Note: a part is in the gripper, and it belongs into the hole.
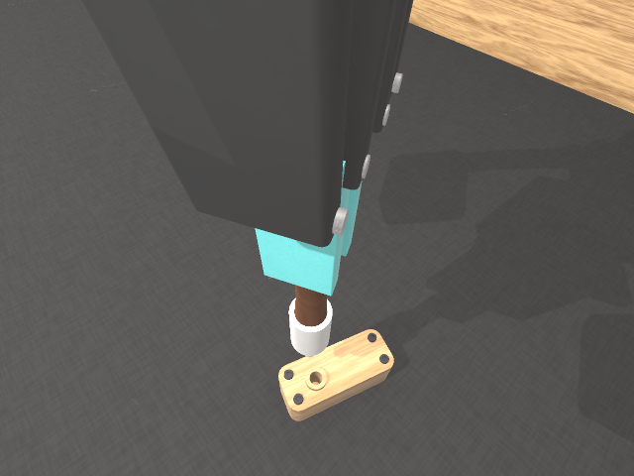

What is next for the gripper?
Shift the part 4 mm right and 5 mm towards the camera. Then slide it straight in.
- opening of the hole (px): [316, 377]
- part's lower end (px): [309, 351]
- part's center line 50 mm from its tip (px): [311, 301]
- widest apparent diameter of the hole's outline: 13 px
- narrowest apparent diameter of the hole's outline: 13 px
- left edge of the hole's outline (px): [309, 377]
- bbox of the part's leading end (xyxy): [303, 344, 316, 357]
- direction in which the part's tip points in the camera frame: [-0.03, 0.63, 0.78]
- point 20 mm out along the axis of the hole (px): [317, 364]
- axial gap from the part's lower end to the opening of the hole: 23 mm
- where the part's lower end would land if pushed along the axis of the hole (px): [308, 367]
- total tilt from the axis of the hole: 1.0°
